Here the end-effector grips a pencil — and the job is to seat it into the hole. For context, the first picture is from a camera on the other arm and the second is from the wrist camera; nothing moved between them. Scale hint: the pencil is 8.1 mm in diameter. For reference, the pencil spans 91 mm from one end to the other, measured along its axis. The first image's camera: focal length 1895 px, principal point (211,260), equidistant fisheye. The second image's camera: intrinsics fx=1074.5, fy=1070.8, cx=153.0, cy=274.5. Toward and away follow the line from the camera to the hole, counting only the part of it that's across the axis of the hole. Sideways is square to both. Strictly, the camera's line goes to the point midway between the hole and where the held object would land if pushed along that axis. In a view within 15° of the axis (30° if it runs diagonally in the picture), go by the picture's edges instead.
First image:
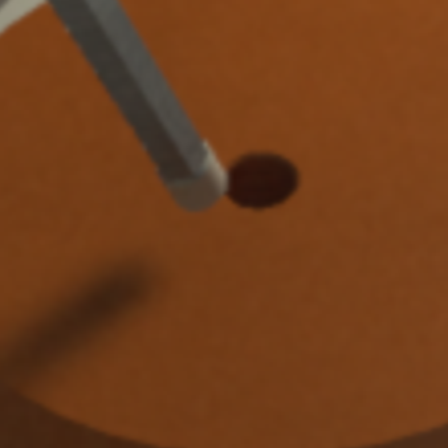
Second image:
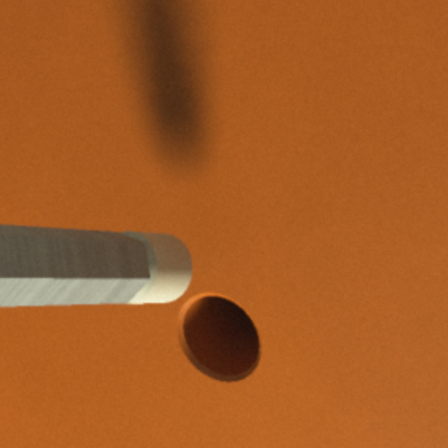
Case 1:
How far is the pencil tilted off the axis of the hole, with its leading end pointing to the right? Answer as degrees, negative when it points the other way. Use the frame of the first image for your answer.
+15

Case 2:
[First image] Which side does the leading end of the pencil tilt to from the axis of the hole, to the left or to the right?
right

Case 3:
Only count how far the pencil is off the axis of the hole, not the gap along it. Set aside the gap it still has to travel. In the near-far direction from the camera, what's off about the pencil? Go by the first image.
It's too near the camera.

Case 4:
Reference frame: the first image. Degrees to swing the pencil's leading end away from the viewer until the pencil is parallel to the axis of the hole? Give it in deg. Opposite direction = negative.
-14

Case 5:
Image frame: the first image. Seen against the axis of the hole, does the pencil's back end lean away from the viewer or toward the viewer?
toward

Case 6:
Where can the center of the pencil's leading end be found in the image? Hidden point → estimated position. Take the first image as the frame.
(201,189)

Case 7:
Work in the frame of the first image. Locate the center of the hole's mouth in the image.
(258,180)

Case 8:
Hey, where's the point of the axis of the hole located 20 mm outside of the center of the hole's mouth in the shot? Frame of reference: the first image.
(251,76)

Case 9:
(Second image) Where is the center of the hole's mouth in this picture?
(218,337)

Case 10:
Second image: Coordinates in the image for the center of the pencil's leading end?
(168,268)

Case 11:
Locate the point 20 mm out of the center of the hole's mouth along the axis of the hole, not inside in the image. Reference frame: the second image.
(130,407)

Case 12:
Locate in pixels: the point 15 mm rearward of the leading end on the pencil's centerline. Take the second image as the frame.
(89,266)

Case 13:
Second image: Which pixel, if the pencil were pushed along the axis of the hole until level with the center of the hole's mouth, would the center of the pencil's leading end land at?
(198,248)

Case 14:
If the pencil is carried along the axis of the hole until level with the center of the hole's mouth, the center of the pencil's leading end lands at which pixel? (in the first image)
(204,225)
